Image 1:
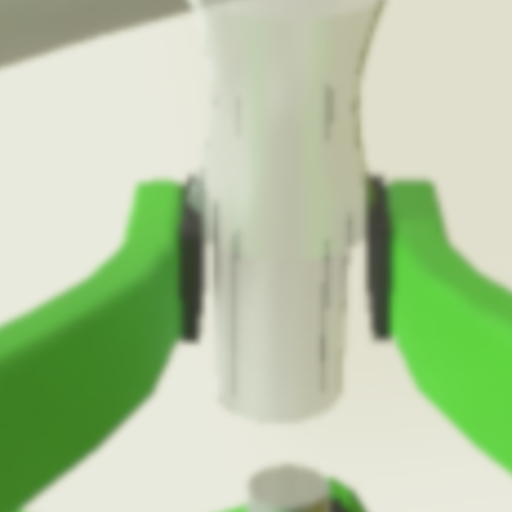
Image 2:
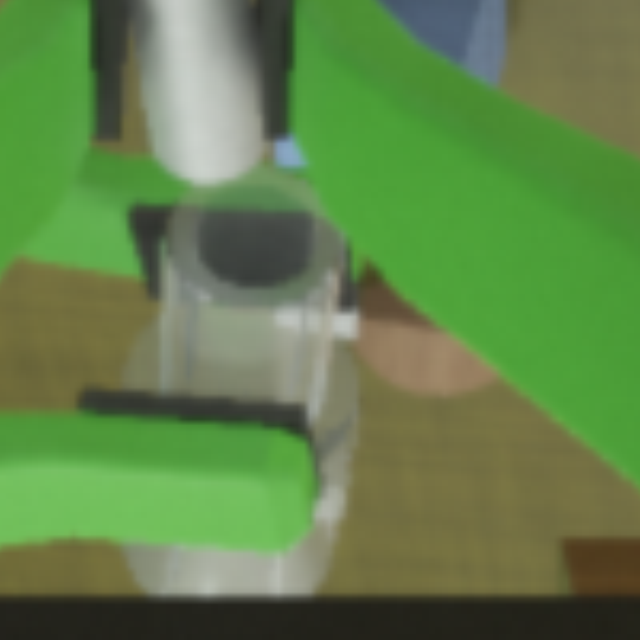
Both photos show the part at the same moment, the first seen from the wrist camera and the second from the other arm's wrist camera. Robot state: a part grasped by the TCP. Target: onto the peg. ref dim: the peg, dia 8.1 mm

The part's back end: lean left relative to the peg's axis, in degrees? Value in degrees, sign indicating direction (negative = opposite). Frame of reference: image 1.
-1.1

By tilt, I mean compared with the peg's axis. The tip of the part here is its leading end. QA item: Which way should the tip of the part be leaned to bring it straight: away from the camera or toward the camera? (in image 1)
The tip should be leaned 8.1° toward the camera.

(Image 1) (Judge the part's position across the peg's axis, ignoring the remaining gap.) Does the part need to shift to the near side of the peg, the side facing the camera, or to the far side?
near

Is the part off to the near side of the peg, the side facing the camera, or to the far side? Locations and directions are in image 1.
far

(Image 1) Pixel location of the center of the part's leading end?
[277, 387]

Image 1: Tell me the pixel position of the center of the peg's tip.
[288, 485]

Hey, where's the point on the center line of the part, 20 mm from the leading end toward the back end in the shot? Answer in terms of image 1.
[282, 213]

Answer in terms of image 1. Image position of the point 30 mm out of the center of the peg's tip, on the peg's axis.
[289, 206]

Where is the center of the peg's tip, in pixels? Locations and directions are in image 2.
[211, 134]

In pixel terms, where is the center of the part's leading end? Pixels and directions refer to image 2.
[254, 235]

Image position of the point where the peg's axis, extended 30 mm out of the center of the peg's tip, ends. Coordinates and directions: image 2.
[249, 379]

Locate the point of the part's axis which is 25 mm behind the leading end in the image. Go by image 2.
[238, 416]

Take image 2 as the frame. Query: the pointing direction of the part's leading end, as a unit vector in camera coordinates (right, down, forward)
[0.03, -0.63, -0.78]

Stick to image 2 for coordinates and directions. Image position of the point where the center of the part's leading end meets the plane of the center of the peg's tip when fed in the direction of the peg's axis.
[242, 149]

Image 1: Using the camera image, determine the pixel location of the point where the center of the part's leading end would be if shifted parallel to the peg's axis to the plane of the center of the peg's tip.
[277, 472]

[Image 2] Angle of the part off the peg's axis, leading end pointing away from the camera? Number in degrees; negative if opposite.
-3.5

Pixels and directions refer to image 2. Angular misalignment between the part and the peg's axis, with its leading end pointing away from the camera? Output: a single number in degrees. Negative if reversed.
-3.5
